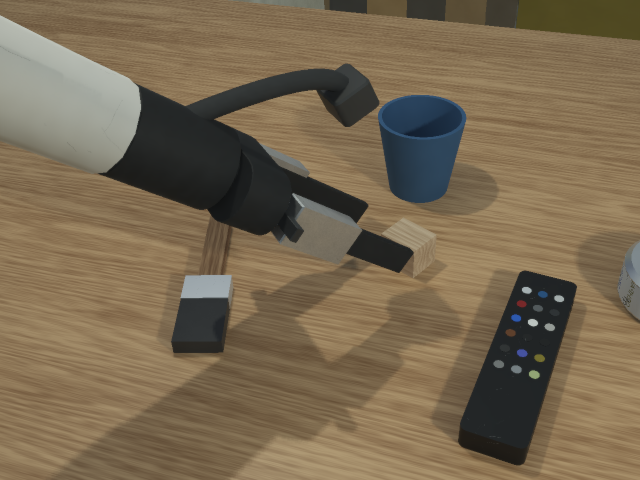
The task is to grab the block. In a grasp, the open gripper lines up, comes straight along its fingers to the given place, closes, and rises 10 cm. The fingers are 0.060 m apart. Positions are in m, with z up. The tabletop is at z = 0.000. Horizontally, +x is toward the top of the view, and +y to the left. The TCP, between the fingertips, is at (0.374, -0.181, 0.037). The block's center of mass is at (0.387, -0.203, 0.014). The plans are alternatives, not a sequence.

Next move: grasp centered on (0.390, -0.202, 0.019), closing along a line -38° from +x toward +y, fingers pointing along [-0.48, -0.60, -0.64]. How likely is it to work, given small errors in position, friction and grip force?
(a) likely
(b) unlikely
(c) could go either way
a

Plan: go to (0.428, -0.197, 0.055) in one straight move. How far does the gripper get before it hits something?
All the way

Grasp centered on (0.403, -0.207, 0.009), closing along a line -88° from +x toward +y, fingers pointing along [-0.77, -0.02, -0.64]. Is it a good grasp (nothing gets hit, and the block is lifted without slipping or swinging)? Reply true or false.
false

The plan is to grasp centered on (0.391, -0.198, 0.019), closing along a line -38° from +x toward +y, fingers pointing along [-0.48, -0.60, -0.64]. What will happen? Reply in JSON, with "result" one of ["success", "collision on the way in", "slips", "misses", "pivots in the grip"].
{"result": "success"}

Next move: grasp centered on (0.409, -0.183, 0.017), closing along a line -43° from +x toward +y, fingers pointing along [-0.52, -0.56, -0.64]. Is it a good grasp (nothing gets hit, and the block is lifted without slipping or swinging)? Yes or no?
No

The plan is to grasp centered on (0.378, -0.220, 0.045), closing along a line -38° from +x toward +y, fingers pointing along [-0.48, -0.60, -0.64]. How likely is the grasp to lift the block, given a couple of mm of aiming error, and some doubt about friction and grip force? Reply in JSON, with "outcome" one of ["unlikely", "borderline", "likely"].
{"outcome": "unlikely"}

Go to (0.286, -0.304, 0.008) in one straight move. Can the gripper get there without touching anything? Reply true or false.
false

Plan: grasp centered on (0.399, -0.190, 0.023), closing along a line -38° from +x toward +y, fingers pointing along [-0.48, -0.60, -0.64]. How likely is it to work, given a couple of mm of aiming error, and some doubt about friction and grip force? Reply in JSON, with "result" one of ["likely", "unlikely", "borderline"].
{"result": "borderline"}

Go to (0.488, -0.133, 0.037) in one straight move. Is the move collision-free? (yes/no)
yes
